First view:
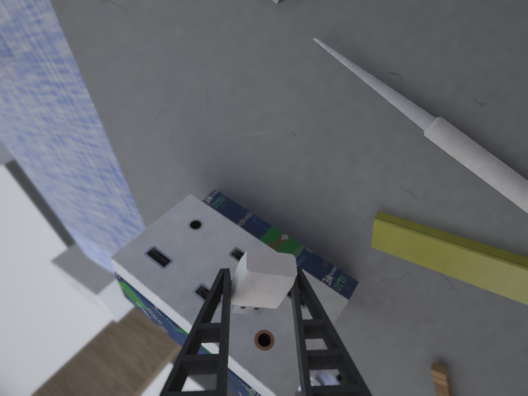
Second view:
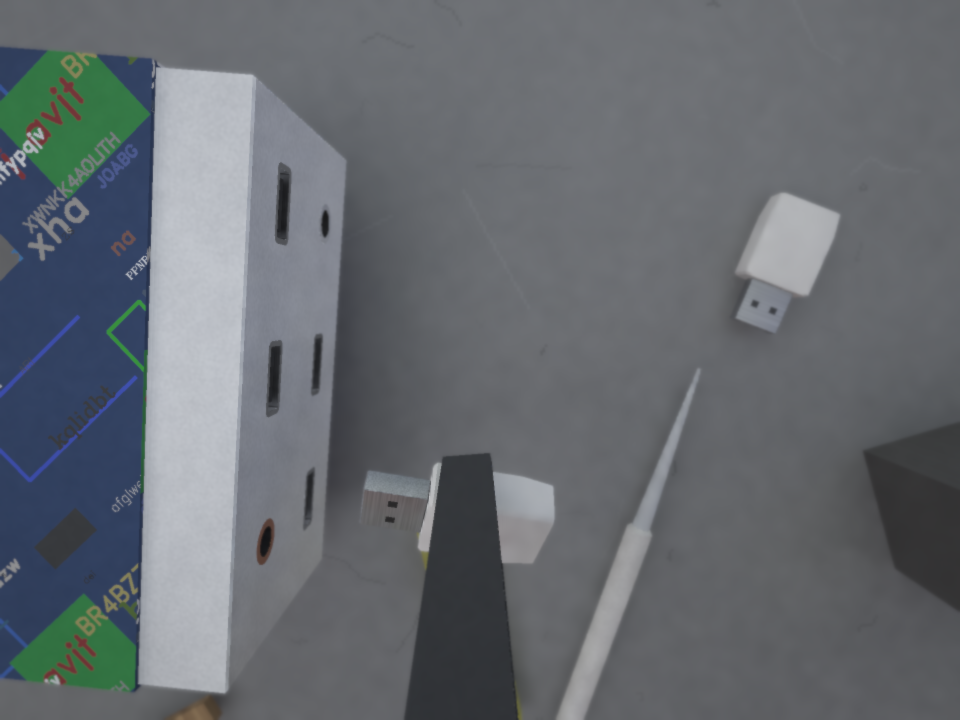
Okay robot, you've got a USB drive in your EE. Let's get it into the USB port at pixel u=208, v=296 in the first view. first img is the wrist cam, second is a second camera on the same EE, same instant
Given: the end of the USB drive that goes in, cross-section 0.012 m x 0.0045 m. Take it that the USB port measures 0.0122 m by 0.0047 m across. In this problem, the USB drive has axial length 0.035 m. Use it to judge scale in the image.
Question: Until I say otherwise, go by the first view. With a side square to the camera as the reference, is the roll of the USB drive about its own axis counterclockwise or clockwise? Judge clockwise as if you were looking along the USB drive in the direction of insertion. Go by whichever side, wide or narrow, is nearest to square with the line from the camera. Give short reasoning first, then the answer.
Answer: Across its tip, its midline runs from x=231, y=307 to x=260, y=310
Square to the camera, that would run from x=233, y=301 to x=259, y=316
So it's rolled about 27° counterclockwise
Answer: Counterclockwise

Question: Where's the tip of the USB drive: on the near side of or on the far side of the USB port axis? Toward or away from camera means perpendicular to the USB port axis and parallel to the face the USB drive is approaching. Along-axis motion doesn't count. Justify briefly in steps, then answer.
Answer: The first view: tip at x=246, y=308, USB port at x=208, y=296
The second view: tip at x=363, y=497, USB port at x=274, y=378
Let g be the gap along the axis, d the offset away from the first view's camera, and s the offset to the right in the first view
s ≈ 16.7 mm
In the first view it looks -5.8 mm out along the axis: 0.42 g + 0.9 d - 0.11 s = -5.8
In the second view it looks 18.3 mm out along the axis: 0.94 g + 0.25 d + 0.24 s = 18.3
Solving: g = 18.7 mm, d = -13.1 mm
Answer: Near side

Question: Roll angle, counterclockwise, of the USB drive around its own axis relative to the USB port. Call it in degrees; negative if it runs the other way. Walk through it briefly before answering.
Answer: Across its tip, its midline runs from x=231, y=307 to x=260, y=310
Matched to the USB port, that would run from x=234, y=299 to x=258, y=318
So it's rolled about 37° counterclockwise
Answer: 37

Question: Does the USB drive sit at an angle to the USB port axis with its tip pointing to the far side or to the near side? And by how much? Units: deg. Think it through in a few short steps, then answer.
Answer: Tip at x=246, y=308
30 mm back along its center line: x=267, y=270
If it were straight, that would be at x=253, y=272
The difference has a component of 3.2 px to the far side
At about 2.7 px/mm, that's 3.2 / 2.7 = 1.2 mm
Its back end leans asin(1.2 / 30) = 2° that way, so its tip points to the near side
Answer: Near side, 2°

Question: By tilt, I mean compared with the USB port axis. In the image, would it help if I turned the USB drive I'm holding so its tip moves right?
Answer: Yes
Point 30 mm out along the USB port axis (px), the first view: x=207, y=263
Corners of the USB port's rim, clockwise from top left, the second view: x=271, y=346, x=280, y=345, x=277, y=407, x=267, y=412
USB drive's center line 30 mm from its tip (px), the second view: x=516, y=521
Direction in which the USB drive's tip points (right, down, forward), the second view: [-0.98, -0.18, -0.10]
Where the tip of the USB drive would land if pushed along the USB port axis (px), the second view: x=266, y=487
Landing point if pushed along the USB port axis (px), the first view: x=242, y=325
